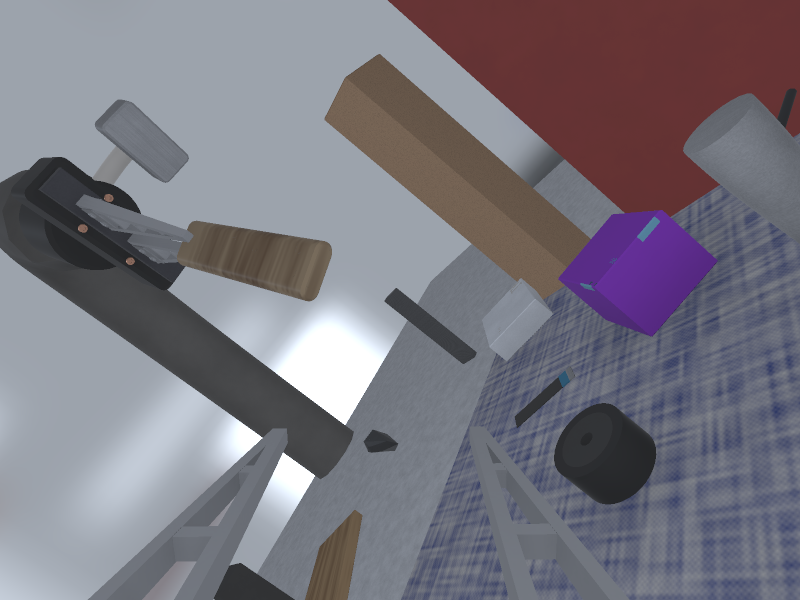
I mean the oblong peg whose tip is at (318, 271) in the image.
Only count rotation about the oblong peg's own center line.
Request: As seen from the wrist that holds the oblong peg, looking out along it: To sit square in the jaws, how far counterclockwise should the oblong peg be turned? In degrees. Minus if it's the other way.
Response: 16
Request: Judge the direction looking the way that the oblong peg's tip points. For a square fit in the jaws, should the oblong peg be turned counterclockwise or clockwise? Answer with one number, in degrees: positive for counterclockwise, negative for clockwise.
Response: 16
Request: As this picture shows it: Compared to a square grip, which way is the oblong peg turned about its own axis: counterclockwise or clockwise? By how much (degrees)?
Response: 16° counterclockwise
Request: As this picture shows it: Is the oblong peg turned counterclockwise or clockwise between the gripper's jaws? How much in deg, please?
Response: 16° counterclockwise
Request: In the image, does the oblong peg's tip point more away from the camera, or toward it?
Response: toward
